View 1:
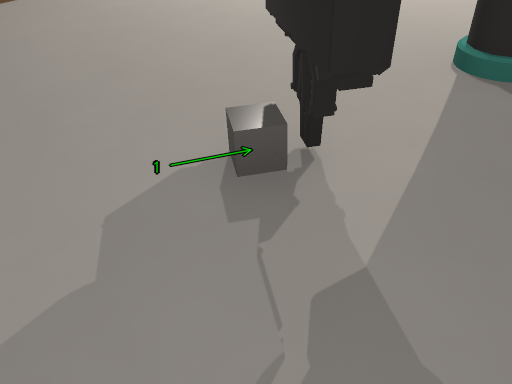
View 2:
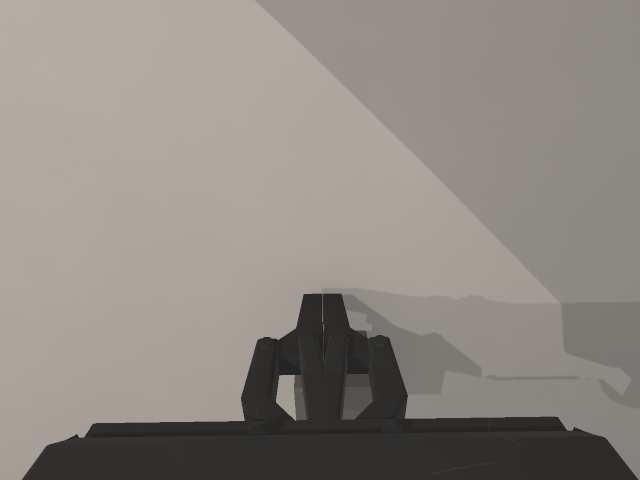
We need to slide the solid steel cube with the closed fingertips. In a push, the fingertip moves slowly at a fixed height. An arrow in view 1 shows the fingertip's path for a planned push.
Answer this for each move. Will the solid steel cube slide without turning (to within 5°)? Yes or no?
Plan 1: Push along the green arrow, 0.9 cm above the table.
Yes
